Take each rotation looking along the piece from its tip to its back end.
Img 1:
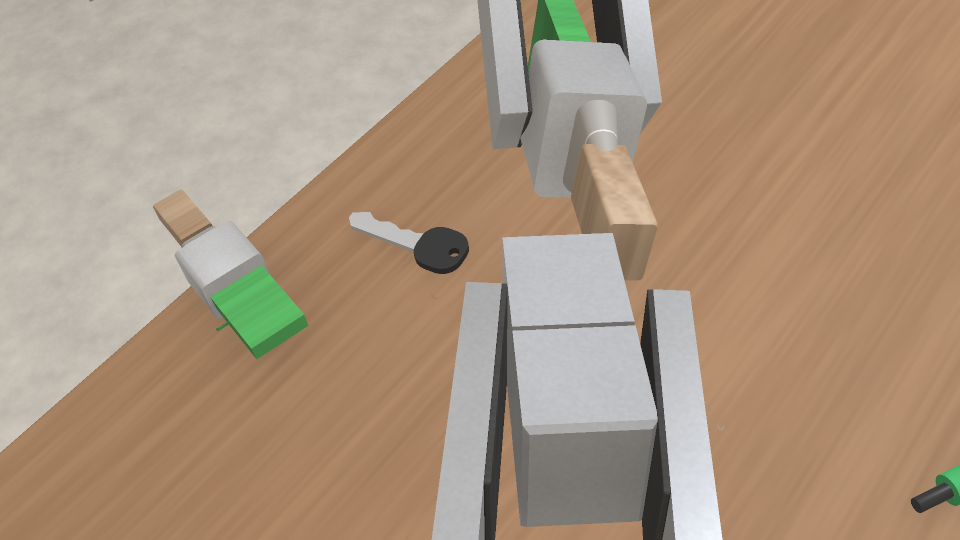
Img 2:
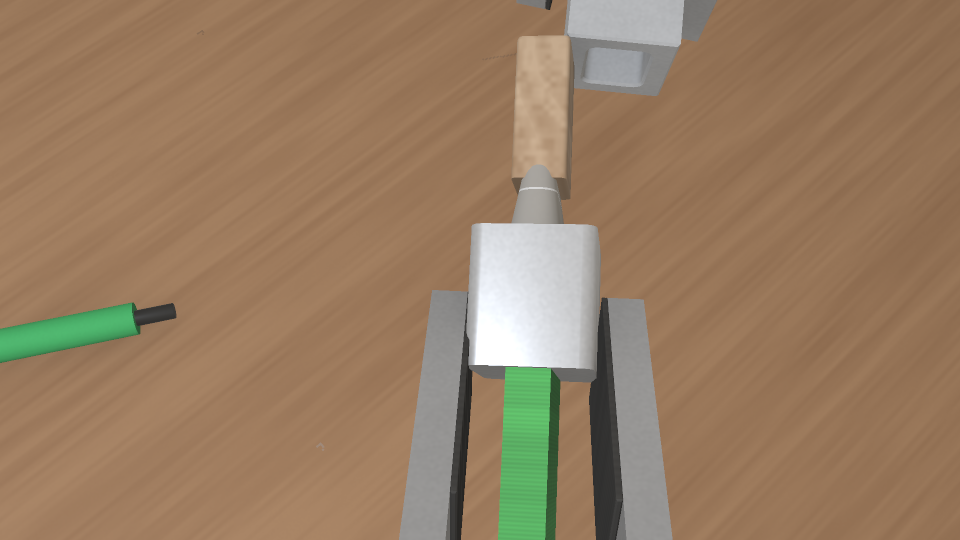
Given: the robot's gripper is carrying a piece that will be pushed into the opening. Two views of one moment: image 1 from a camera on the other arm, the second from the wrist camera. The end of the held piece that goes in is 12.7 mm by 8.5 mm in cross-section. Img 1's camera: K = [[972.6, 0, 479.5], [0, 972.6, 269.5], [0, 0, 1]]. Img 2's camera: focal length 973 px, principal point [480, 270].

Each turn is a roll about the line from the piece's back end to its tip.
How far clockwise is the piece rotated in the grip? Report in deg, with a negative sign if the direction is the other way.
+7
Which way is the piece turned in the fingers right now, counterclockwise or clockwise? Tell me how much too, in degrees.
7° clockwise
